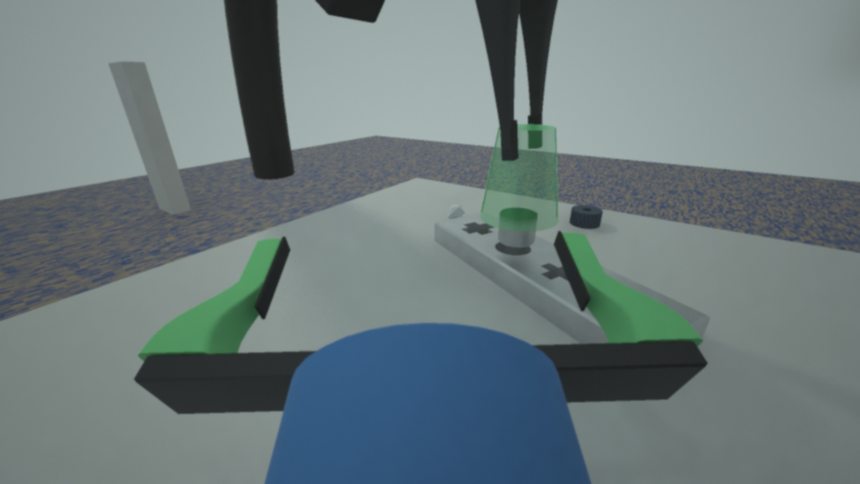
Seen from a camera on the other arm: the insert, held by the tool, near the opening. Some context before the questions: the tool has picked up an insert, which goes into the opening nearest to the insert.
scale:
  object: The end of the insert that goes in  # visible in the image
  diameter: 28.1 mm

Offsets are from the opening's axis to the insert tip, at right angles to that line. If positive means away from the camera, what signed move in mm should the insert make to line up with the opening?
+10 mm

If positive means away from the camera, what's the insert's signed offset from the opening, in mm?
-10 mm

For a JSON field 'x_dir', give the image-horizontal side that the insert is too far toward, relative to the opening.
right

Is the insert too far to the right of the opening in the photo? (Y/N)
Y

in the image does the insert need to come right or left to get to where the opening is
left
